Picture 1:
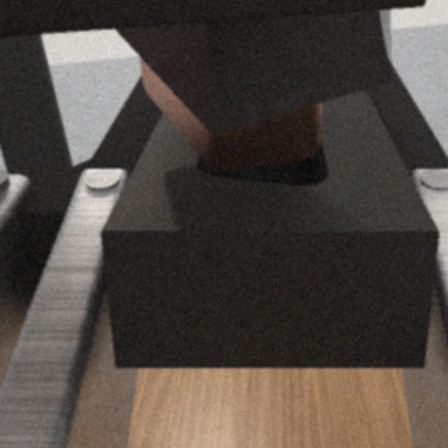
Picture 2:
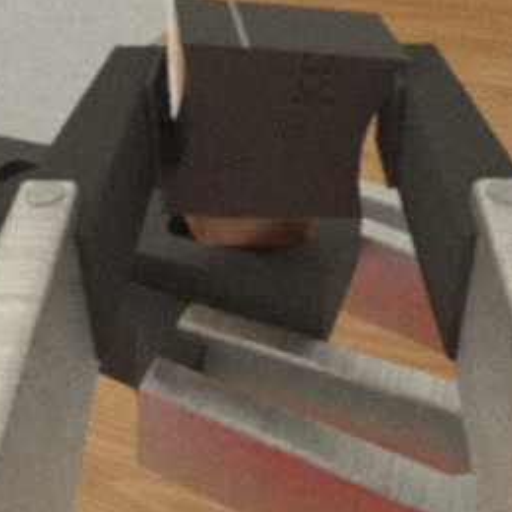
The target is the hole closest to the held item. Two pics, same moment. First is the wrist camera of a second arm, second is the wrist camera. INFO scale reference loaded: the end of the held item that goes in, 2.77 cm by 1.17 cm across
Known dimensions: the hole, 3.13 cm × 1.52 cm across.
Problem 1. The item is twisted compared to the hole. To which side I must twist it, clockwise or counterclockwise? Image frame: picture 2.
Clockwise

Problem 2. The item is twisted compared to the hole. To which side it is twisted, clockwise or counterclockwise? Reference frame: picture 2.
Counterclockwise

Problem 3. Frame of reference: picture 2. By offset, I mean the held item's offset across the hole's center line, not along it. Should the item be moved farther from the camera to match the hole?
Yes

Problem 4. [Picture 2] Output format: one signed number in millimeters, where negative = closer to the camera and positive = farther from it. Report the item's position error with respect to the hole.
-7.1

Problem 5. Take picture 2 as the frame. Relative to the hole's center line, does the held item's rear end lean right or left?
Right

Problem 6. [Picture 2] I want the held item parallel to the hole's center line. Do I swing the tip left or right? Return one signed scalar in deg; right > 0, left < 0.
10

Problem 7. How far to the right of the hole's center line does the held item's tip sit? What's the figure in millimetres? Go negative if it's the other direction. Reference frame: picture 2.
3.4

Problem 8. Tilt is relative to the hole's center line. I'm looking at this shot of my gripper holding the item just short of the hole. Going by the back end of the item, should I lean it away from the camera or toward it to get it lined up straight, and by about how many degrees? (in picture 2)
Away from the camera, 4°
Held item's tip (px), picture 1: (218,115)
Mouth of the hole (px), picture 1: (262,133)
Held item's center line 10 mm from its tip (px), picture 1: (215,38)
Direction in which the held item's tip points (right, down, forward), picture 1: [-0.01, 0.86, 0.50]
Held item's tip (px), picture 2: (248,226)
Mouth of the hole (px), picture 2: (232,225)
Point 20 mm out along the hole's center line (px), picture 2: (229,144)
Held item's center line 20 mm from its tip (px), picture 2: (264,146)
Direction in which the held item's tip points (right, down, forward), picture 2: [-0.16, 0.83, 0.53]
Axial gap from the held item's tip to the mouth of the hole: 4.7 mm
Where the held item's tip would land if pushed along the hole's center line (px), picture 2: (249,244)
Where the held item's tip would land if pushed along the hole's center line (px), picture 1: (219,150)
